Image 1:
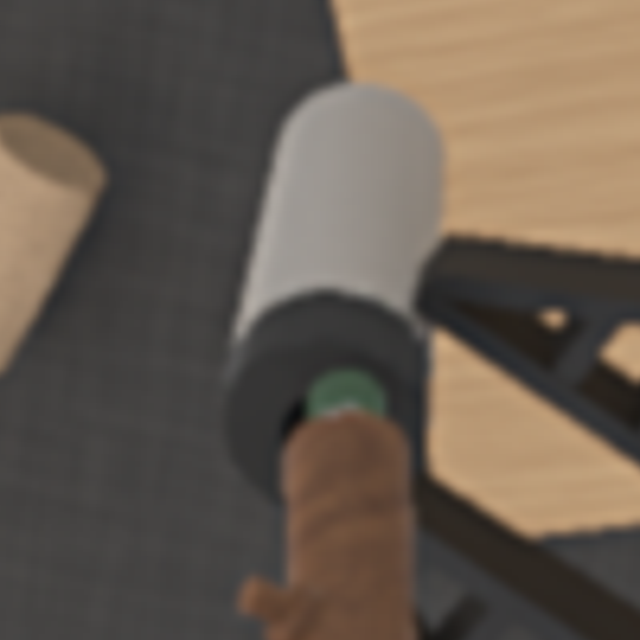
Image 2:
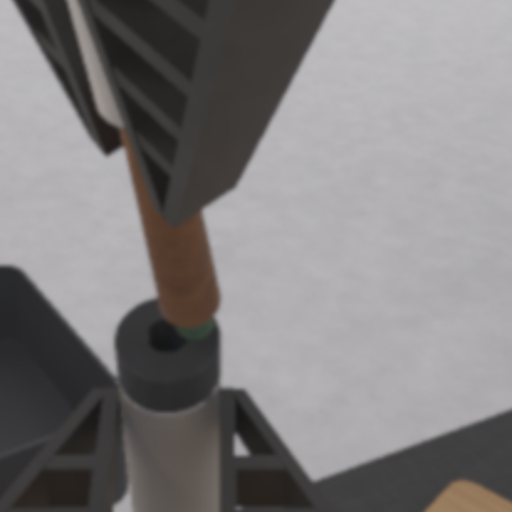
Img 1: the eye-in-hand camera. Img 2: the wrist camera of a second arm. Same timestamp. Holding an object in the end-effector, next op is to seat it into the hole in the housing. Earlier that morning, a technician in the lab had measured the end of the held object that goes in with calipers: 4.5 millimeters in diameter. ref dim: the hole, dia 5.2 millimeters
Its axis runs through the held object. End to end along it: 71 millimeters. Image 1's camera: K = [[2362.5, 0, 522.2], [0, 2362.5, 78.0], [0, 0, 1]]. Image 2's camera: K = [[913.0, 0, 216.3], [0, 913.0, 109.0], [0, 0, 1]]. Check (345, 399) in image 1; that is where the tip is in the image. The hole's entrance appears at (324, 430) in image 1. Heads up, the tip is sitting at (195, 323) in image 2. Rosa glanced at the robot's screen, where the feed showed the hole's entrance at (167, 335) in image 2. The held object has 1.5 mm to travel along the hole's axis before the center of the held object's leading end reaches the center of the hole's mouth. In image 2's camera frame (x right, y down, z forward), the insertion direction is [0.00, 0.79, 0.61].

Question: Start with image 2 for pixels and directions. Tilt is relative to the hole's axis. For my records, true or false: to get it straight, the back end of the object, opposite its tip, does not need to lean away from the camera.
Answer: False

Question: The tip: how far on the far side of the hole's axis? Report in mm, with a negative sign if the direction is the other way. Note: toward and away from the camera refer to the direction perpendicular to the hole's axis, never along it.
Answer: 0.3

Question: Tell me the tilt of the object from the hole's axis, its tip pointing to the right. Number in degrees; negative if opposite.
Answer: 6.0

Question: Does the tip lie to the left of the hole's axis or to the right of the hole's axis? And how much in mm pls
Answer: 3.4 mm right

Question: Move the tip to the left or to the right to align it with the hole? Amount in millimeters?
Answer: 3.4 mm left
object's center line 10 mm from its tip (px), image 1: (349, 514)
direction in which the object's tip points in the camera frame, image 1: [-0.08, -0.53, 0.85]
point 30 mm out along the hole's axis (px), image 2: (157, 140)
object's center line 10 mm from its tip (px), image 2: (185, 277)
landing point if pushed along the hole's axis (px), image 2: (195, 331)
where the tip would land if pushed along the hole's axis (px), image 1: (347, 387)
